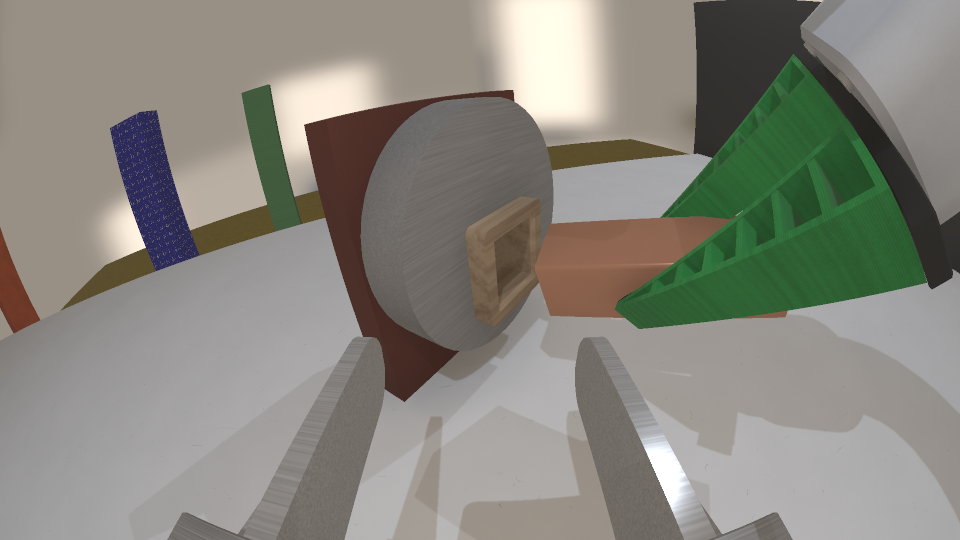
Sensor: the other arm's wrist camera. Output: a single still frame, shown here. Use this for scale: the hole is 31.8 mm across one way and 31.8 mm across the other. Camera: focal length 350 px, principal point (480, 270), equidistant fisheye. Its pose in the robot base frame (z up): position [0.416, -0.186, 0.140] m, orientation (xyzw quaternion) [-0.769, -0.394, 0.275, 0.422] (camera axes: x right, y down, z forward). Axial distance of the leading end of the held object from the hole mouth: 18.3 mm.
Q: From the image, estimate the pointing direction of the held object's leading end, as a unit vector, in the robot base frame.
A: [-0.84, -0.52, -0.18]
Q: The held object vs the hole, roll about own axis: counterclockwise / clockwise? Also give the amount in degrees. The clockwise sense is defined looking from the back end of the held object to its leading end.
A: Counterclockwise, 15°
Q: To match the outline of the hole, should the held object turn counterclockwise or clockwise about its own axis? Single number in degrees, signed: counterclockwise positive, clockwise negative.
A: -15
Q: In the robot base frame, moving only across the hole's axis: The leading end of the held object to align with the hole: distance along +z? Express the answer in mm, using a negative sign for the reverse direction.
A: -1
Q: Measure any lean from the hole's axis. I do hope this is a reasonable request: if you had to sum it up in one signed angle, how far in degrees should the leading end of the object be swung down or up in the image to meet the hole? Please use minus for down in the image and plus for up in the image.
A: +14°
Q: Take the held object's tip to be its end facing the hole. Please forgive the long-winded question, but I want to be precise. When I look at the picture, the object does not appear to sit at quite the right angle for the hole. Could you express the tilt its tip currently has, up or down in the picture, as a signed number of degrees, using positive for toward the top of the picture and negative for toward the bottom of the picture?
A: -14°
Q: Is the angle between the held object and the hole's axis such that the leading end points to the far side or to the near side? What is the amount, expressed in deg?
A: Near side, 3°
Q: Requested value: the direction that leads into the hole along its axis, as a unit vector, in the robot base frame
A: [-0.93, -0.37, 0.00]
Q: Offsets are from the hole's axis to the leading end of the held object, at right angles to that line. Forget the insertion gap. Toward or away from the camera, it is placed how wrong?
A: Too much toward the camera
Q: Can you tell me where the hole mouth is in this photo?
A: (517, 261)
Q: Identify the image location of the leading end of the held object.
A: (551, 269)
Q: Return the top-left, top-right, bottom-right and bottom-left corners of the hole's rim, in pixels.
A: (497, 243), (532, 217), (534, 274), (501, 306)
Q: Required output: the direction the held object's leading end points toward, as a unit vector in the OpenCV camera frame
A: [-0.87, 0.01, 0.49]
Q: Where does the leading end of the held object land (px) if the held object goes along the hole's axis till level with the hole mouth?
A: (515, 260)
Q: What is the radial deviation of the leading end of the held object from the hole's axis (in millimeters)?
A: 3 mm
